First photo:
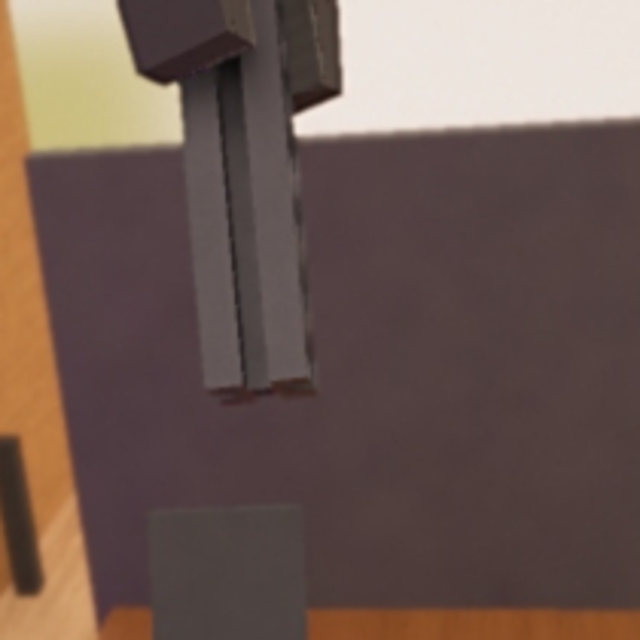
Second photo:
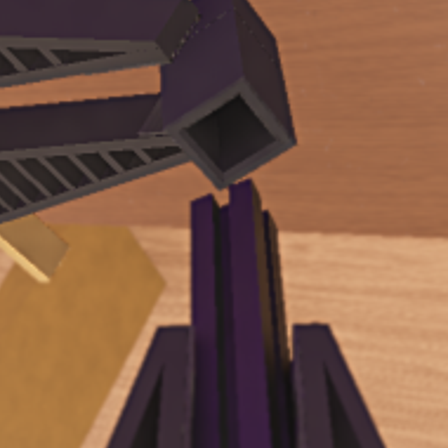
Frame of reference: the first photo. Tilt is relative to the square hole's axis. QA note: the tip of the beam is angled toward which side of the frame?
Right
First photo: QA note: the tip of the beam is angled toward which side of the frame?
Right
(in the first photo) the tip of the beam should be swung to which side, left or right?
left
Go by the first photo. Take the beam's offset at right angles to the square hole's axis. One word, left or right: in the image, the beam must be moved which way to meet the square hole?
left
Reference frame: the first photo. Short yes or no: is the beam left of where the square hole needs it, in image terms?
No
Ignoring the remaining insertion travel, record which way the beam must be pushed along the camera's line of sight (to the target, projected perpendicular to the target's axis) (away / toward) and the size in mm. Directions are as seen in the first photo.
Away, 3.5 mm
